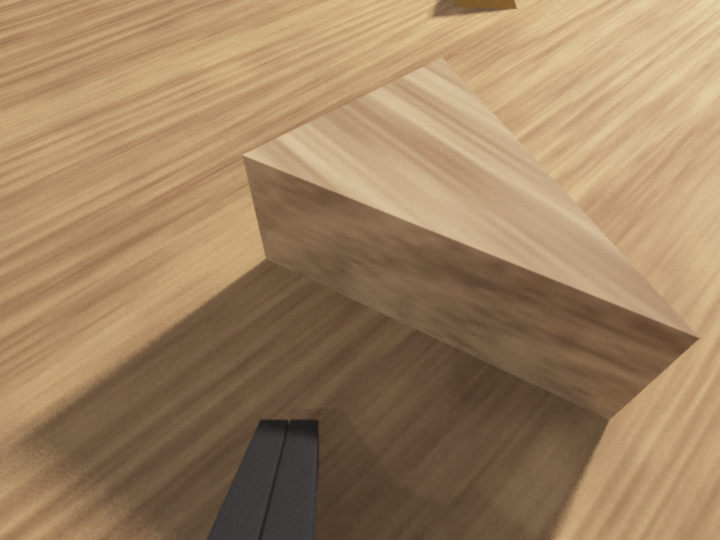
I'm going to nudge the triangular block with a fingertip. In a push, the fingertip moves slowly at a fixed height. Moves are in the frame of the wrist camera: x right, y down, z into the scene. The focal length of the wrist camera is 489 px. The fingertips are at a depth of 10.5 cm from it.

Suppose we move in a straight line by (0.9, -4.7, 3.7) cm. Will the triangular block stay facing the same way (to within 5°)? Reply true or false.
false
